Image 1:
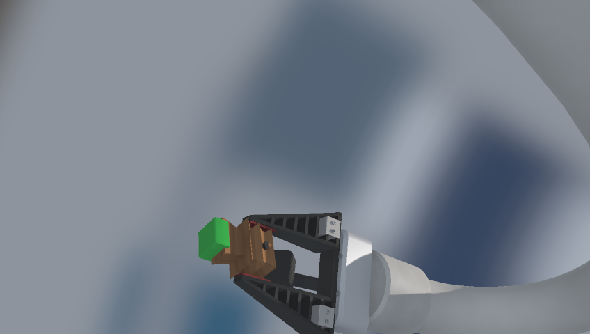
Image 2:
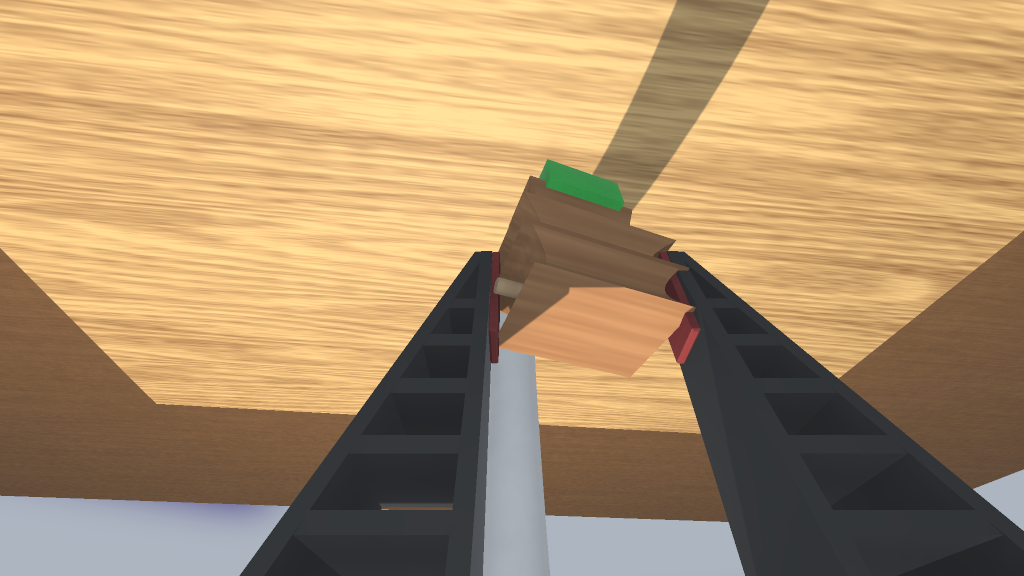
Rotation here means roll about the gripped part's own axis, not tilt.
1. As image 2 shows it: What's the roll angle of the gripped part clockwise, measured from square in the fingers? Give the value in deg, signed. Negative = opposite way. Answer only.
20
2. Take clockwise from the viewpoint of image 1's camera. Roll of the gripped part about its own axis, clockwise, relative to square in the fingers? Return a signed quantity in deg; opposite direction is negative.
-20
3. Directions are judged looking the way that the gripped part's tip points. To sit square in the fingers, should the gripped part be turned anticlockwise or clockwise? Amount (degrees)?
20° anticlockwise
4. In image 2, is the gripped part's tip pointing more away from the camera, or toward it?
Away
